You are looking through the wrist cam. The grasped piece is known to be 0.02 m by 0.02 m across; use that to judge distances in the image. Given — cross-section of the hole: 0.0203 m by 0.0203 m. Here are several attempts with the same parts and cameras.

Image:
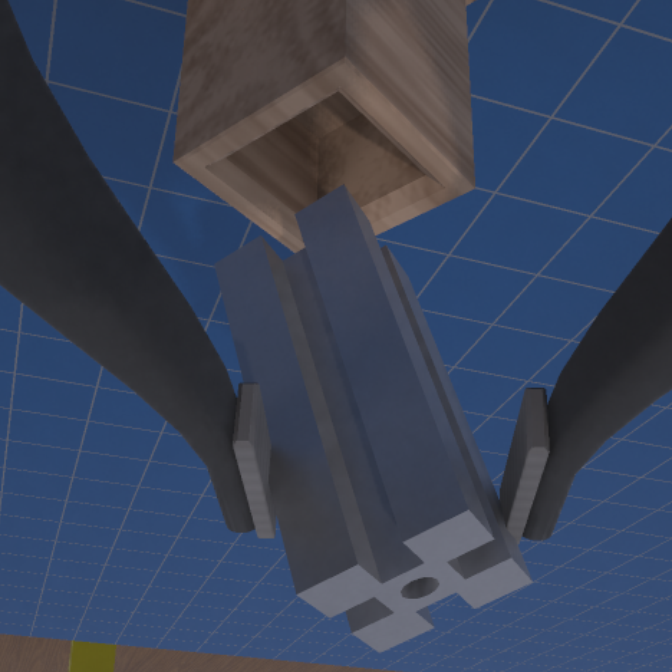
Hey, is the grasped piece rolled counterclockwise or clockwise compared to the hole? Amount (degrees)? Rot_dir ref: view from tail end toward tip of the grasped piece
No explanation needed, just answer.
11.2° clockwise

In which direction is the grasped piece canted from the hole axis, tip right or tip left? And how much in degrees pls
13.7° left

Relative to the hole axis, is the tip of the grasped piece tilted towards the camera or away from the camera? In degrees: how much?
13.1° away

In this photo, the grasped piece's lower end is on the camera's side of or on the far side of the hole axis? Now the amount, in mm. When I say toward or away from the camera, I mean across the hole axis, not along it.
1.3 mm to the far side

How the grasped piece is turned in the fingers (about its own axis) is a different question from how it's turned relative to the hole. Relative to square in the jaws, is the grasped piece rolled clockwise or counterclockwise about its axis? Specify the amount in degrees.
26.8° counterclockwise
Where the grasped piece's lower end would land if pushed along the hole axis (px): (316, 183)
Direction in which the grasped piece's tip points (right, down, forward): [-0.23, -0.79, 0.57]

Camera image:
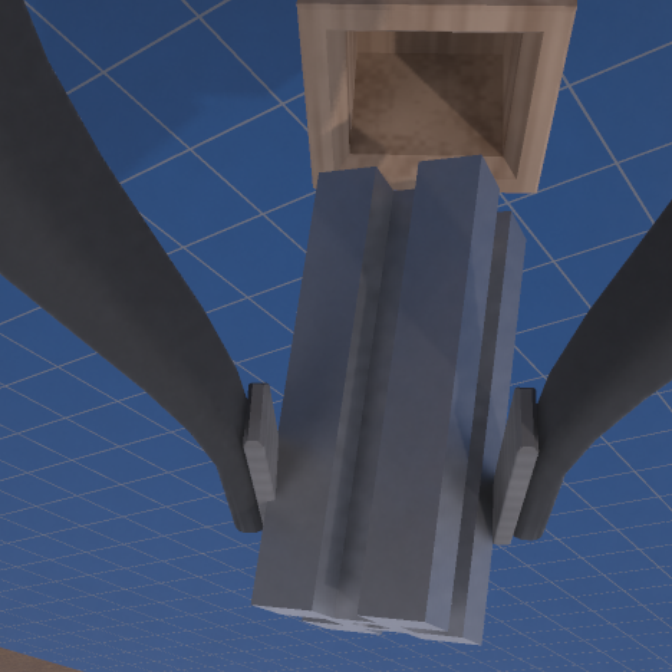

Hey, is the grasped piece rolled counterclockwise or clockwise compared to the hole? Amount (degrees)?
21.0° counterclockwise

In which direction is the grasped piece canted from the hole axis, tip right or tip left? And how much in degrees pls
5.1° right

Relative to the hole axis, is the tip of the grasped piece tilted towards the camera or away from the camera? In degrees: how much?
10.4° towards

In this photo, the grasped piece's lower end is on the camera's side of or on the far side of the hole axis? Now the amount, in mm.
4.4 mm to the far side

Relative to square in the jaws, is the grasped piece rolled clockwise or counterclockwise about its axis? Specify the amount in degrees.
21.7° counterclockwise
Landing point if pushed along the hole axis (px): (428, 136)
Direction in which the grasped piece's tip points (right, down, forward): [0.14, -0.97, 0.20]

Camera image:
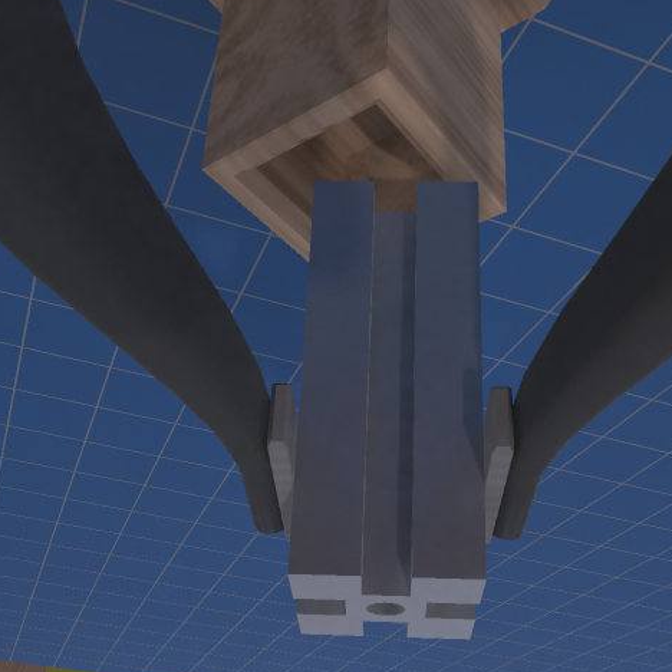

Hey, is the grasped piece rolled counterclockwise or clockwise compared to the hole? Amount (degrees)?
34.4° clockwise

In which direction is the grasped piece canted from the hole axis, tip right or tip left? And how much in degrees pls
0.0°

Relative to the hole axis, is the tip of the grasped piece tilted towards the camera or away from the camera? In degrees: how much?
0.0°

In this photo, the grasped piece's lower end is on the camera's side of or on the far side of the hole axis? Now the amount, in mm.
3.9 mm to the camera's side

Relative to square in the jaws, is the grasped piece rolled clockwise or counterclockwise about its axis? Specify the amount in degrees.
0.0°
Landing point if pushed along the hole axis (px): (396, 173)
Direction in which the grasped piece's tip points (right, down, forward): [0.05, -0.90, 0.42]

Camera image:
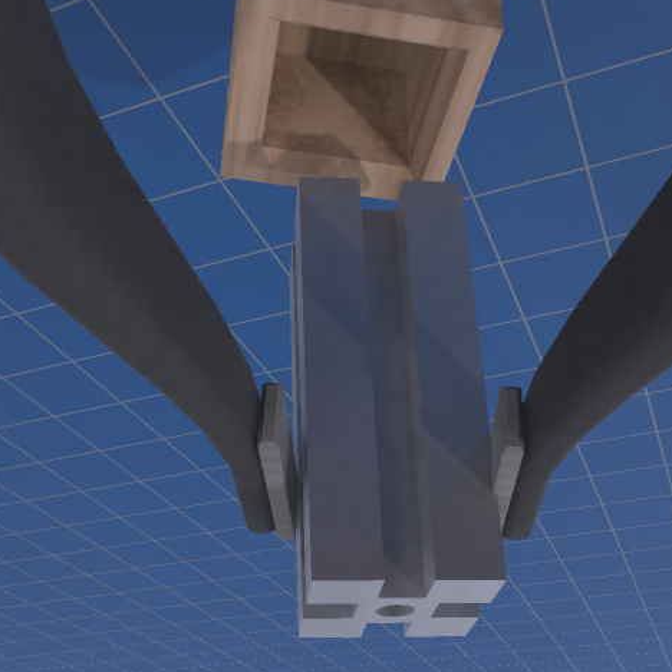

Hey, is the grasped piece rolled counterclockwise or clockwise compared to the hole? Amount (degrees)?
4.5° counterclockwise

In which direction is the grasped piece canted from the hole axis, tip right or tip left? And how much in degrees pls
3.5° left

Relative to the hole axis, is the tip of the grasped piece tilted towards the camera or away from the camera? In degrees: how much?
0.8° towards

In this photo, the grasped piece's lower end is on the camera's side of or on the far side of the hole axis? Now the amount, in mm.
9.7 mm to the far side

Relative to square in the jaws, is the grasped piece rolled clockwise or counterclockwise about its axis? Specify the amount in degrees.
7.8° clockwise
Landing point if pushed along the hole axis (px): (370, 166)
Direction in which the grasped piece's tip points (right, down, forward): [-0.04, -0.91, 0.41]

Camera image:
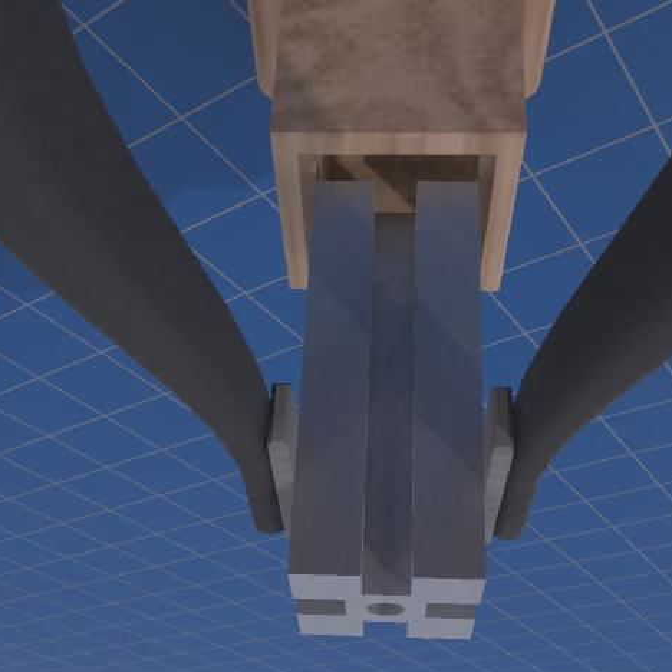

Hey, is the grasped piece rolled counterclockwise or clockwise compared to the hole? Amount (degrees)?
0.0°

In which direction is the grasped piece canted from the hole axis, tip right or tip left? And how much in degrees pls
0.0°

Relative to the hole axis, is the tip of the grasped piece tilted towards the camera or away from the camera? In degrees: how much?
0.0°

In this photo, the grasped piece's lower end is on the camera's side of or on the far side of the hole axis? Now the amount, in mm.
0.0 mm

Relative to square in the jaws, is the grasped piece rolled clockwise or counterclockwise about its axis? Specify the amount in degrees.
0.0°
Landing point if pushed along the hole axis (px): (395, 221)
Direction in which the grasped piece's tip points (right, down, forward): [0.05, -0.90, 0.42]

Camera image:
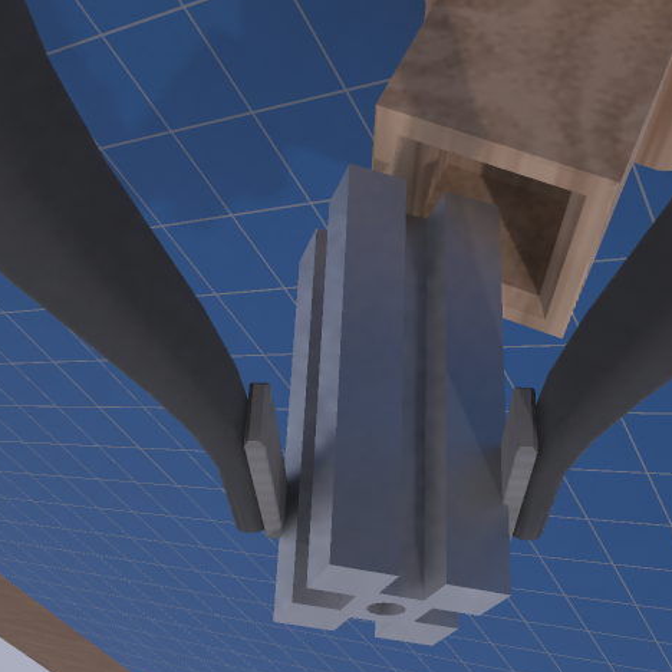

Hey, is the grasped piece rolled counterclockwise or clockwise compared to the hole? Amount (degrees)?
18.6° clockwise

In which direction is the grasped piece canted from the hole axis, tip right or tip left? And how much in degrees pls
20.7° left

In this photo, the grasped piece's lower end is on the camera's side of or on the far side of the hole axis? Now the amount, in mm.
2.2 mm to the far side

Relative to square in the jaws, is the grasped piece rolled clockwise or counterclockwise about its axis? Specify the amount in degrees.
21.4° clockwise
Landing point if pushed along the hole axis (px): (407, 211)
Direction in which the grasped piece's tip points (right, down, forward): [0.05, -0.90, 0.42]

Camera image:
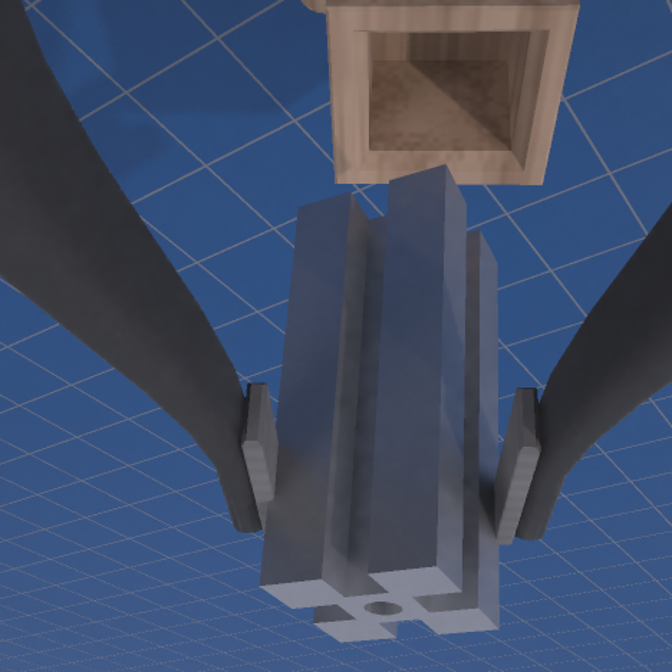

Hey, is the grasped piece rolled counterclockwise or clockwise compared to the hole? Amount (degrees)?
23.8° counterclockwise

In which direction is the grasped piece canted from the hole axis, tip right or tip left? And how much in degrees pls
1.2° right

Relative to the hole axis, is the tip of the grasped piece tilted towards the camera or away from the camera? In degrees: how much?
0.4° away

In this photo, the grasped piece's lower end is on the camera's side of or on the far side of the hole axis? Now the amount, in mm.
5.0 mm to the far side

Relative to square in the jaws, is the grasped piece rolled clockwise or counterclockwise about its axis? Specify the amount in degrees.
23.8° counterclockwise
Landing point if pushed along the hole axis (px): (402, 135)
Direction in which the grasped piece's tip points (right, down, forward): [0.07, -0.90, 0.43]
